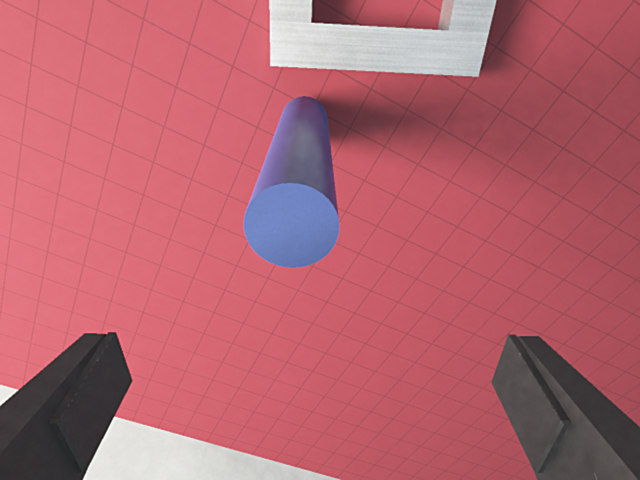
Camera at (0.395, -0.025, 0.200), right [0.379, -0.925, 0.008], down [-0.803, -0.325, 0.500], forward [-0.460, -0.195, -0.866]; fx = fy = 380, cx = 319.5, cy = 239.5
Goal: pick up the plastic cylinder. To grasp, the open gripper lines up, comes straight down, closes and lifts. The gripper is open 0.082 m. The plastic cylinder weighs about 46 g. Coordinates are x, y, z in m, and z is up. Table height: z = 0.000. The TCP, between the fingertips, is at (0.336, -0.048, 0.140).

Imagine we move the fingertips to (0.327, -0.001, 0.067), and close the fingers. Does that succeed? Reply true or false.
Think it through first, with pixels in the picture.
Open fingertips: (79, 187) and (299, 189)
Their height above the table: 0.067 m
Way in: a finger hits the plastic cylinder at (296, 239).
Answer: false

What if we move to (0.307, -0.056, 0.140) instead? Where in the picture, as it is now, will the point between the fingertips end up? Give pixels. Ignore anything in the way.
(298, 439)

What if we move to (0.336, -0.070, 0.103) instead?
(379, 286)

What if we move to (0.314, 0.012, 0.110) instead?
(89, 272)

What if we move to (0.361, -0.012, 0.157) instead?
(131, 259)
